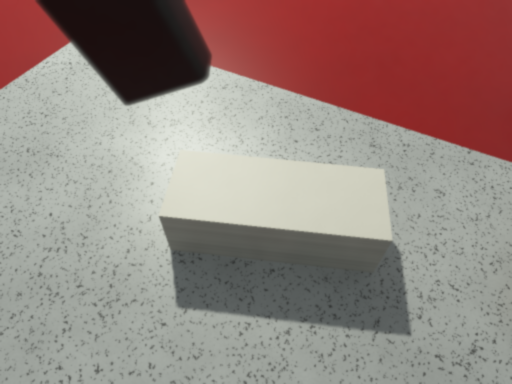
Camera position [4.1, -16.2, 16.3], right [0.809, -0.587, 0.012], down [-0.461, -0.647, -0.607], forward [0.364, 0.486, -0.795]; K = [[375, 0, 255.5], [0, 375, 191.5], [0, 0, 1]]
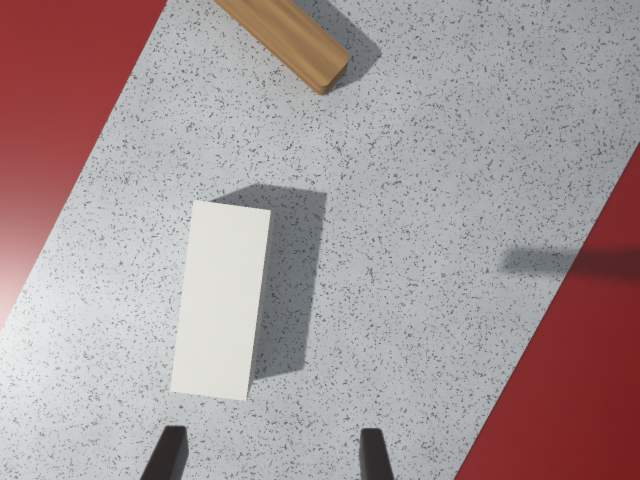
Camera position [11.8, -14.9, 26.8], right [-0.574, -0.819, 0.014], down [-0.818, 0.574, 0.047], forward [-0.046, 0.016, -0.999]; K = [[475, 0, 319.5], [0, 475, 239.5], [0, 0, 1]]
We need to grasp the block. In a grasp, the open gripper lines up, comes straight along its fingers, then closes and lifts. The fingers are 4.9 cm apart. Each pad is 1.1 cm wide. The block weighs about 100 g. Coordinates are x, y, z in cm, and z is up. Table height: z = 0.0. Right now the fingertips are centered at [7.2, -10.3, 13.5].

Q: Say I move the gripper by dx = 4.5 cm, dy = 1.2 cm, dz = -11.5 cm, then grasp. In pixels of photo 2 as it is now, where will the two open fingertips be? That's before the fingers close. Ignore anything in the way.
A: [177, 282] and [270, 284]

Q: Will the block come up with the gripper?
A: Yes.
